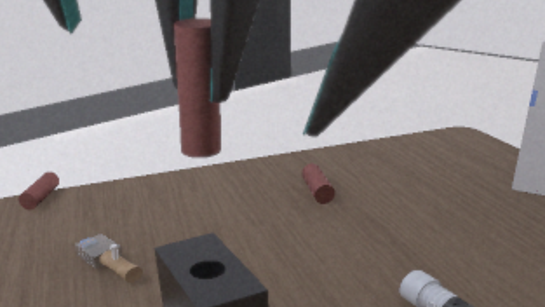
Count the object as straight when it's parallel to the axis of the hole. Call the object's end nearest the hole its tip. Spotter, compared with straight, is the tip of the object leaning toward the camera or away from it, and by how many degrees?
Away from the camera, 4°
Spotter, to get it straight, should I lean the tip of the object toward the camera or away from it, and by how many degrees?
Toward the camera, 4°
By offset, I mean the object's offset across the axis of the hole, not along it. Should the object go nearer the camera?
No
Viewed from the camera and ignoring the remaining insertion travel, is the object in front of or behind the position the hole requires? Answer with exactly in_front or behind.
in_front
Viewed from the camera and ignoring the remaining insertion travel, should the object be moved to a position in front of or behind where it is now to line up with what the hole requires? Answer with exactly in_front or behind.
behind
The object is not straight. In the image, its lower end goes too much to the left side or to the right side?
left
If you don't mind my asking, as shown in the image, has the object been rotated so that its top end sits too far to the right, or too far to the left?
Its top end sits 3° too far to the right.
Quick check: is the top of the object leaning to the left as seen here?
No.
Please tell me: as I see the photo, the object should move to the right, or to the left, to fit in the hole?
To the left
